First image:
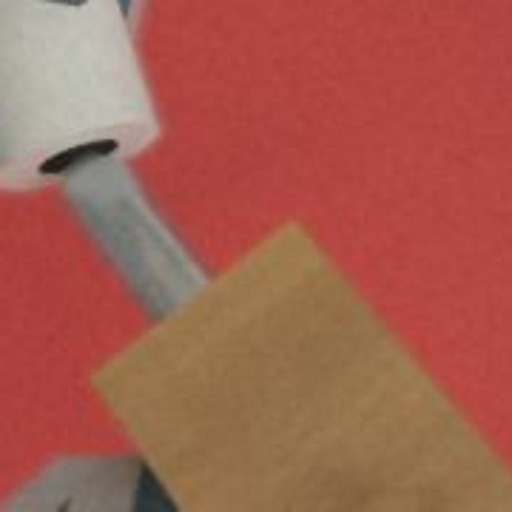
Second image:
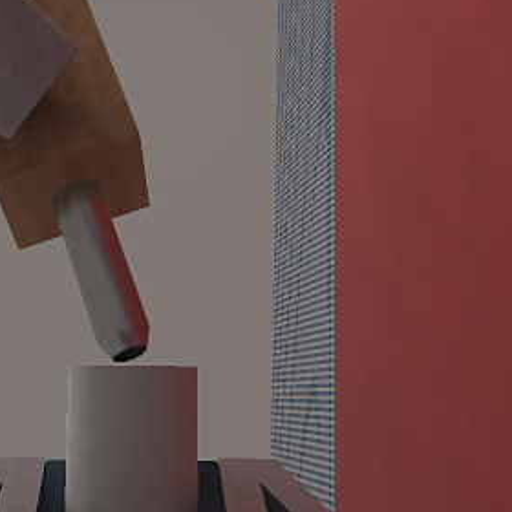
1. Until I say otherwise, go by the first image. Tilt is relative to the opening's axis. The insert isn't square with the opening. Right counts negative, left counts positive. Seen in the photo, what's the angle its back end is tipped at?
-17°
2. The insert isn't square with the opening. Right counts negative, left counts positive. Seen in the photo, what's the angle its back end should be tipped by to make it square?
17°
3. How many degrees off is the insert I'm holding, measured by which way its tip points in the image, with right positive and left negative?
-17°
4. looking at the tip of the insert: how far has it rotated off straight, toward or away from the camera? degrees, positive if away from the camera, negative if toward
+21°
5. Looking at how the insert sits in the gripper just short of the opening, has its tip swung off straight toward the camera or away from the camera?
Its tip has swung 21° away from the camera.
